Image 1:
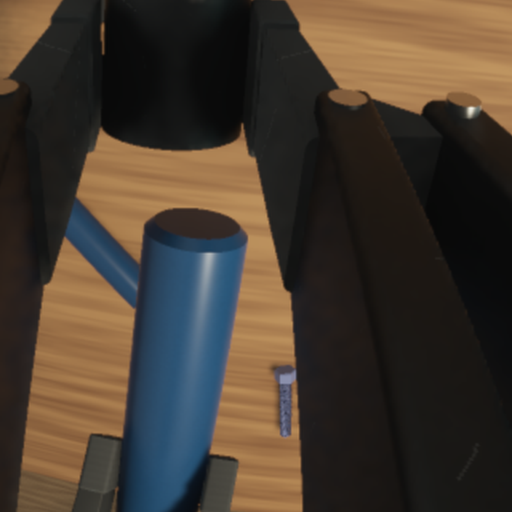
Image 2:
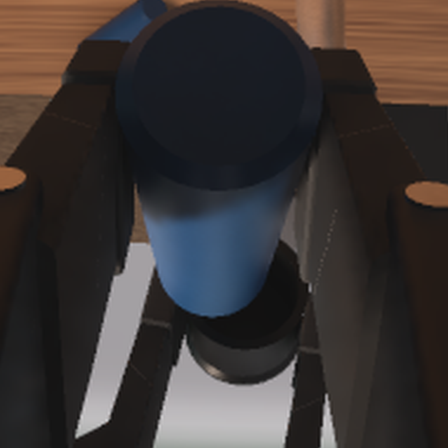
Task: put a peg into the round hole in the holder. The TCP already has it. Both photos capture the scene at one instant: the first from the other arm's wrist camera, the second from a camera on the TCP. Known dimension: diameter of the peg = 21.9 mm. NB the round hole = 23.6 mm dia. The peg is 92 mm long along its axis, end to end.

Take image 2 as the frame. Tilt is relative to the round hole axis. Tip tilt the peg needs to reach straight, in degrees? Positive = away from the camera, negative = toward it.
-6.1°

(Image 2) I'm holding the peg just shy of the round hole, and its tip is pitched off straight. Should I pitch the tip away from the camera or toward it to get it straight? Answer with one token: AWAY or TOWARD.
TOWARD

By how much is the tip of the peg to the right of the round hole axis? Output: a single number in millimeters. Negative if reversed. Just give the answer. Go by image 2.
-6.8

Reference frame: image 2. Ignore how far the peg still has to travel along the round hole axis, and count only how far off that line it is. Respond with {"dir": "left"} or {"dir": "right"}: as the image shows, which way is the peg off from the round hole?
{"dir": "left"}

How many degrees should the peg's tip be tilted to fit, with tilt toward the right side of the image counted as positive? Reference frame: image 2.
1.7°

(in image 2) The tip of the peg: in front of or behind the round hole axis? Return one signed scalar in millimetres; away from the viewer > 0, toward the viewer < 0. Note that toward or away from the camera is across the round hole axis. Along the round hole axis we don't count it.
-0.6

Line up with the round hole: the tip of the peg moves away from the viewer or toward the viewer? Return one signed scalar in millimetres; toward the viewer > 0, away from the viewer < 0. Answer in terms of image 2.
-0.6
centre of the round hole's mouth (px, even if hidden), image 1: (171, 126)
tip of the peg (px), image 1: (197, 222)
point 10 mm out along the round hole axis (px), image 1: (168, 173)
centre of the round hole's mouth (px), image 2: (245, 288)
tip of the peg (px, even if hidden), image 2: (212, 264)
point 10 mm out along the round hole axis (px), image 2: (246, 275)
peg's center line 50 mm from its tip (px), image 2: (215, 195)
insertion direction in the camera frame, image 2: [0.03, 0.42, 0.91]
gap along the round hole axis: 20.0 mm
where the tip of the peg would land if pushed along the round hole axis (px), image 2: (214, 291)
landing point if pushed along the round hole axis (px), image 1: (204, 131)

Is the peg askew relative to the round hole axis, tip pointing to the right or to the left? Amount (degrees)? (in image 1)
right, 2.7 deg

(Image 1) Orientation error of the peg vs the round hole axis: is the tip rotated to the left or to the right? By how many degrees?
right, 2.7 deg
